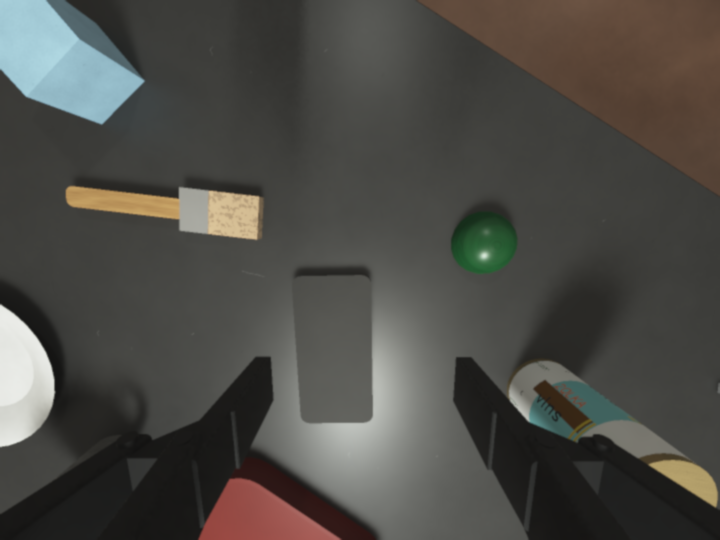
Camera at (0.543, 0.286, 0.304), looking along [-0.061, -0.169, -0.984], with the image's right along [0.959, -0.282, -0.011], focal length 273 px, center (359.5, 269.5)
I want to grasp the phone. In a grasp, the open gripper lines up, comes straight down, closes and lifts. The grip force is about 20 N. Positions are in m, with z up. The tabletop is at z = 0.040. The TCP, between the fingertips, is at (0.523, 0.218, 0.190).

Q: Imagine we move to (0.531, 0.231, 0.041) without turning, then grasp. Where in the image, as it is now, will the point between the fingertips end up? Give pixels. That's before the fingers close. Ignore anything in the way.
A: (367, 278)

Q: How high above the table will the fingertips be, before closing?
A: 0.001 m

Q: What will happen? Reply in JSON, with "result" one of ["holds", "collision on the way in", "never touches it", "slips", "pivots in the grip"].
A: {"result": "collision on the way in"}
